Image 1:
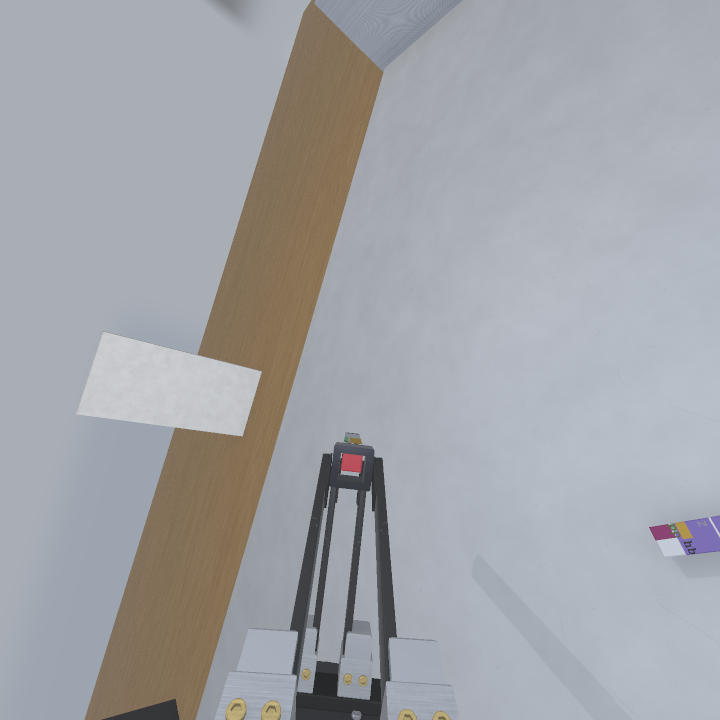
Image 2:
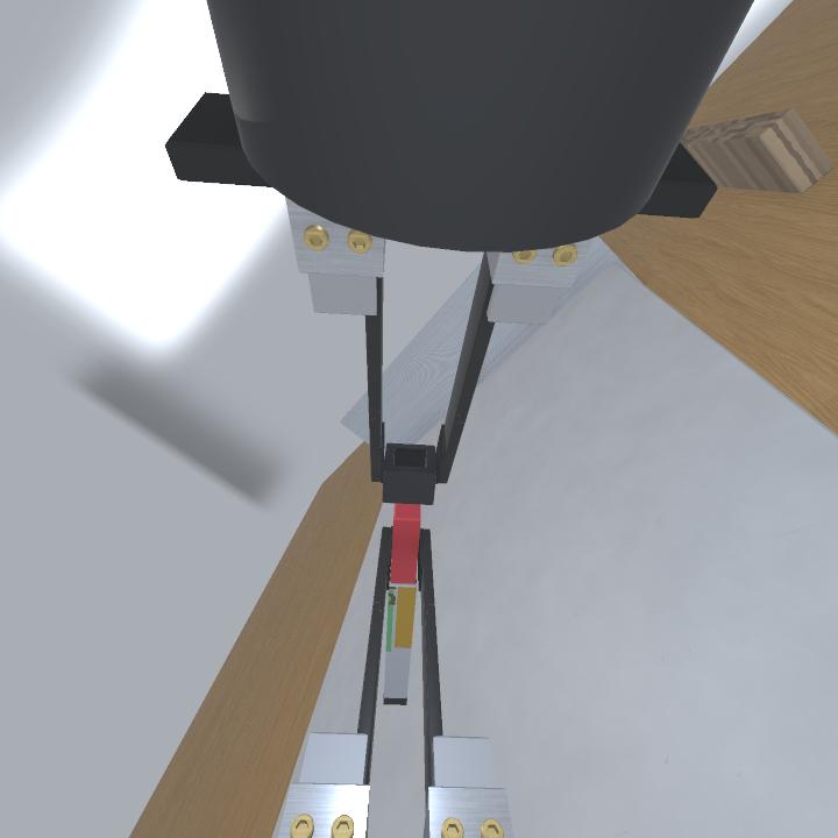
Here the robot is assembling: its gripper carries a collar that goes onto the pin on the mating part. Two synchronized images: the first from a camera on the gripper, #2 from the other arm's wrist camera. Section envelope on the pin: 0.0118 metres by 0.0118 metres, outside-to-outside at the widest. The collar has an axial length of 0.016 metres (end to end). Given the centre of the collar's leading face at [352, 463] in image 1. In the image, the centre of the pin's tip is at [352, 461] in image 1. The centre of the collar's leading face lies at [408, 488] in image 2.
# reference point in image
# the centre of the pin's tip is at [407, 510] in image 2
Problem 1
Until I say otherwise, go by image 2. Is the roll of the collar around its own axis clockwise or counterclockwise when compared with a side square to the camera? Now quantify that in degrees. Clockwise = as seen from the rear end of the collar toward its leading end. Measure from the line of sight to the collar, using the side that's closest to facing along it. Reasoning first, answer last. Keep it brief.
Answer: Across its leading end, its midline runs from [383, 487] to [432, 489]
Square to the camera, that would run from [383, 487] to [432, 490]
So it's rolled about 1° counterclockwise
Answer: Counterclockwise, 1°
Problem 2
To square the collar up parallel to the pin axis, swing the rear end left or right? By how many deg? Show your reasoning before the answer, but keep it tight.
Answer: Leading end at [408, 488]
10 mm back along its center line: [409, 469]
If it were straight, that would be at [409, 469]
The difference has a component of 0.0 px left
At about 2.39 px/mm, that's 0.0 / 2.39 = 0.0 mm
Its rear end leans asin(0.0 / 10) = 0° that way
Answer: 0°
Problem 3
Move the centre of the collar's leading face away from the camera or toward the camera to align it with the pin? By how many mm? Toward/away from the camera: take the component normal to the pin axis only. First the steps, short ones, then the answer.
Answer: Leading end at [408, 488], pin at [407, 510]
Gap along the axis ≈ 11.1 mm
Pushed straight on, it lands at [407, 509]
Its miss has a component of 1.1 px away from the camera
Scale that way ≈ 1.49 px/mm
Offset = 1.1 / 1.49 = 0.7 mm
Answer: Toward, 0.7 mm
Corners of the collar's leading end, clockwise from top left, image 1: [335, 441], [372, 446], [368, 484], [330, 480]
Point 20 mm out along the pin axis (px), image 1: [352, 467]
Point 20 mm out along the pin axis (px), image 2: [409, 472]
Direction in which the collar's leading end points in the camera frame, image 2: [-0.06, 0.88, 0.46]
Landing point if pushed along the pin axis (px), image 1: [351, 460]
